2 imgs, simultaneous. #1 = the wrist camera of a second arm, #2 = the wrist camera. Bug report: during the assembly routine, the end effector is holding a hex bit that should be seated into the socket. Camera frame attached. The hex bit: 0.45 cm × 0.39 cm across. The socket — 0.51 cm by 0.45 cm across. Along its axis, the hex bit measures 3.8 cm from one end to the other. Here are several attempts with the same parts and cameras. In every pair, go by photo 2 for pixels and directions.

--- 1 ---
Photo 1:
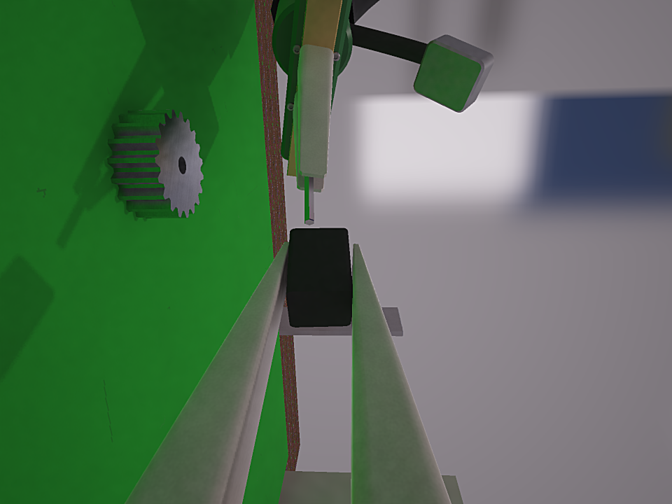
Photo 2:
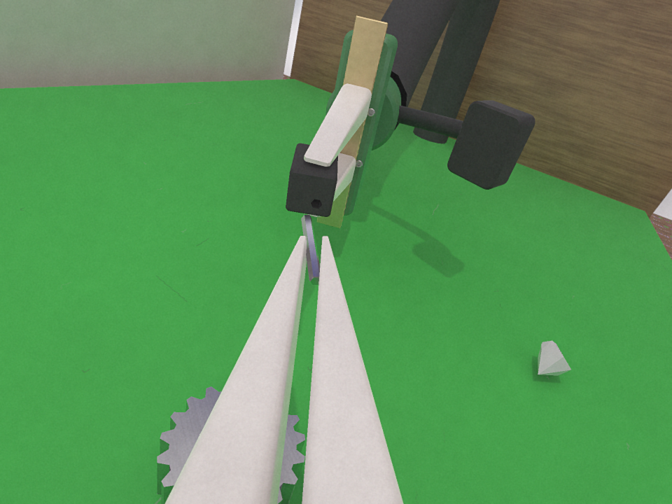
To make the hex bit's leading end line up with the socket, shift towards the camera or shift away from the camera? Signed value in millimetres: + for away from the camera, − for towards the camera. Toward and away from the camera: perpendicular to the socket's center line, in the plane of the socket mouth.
0.1
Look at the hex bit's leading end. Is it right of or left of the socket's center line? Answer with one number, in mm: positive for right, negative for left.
-3.4
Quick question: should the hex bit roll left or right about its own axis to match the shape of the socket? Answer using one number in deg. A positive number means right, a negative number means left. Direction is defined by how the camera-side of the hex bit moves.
1
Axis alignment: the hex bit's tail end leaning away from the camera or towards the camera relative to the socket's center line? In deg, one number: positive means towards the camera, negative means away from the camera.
-1
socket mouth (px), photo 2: (316, 204)
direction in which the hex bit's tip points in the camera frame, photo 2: [-0.14, -0.62, 0.77]

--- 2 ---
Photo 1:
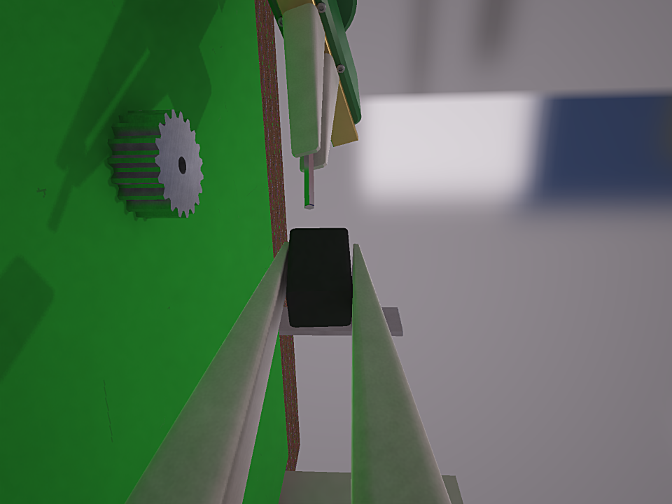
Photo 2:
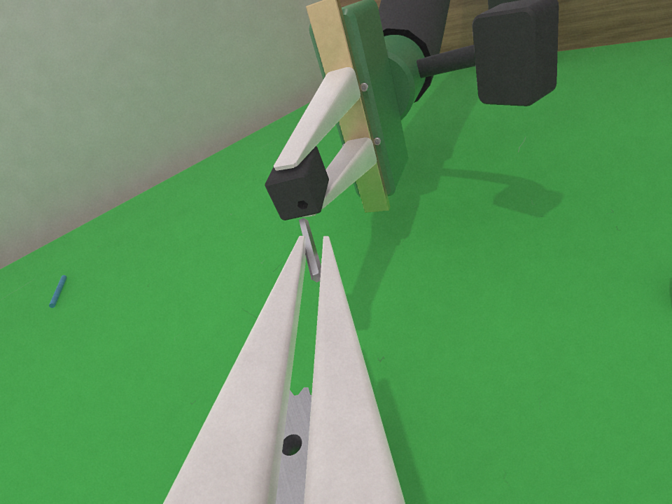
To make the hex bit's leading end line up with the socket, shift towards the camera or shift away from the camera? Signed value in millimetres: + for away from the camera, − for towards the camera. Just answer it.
2.0
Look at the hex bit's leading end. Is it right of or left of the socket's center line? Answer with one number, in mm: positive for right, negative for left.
2.3
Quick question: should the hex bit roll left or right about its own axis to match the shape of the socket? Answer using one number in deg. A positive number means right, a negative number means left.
1
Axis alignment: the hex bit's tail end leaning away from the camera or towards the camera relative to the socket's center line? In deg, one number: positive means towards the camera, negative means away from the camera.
10
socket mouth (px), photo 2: (302, 205)
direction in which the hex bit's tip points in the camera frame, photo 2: [-0.20, -0.55, 0.81]
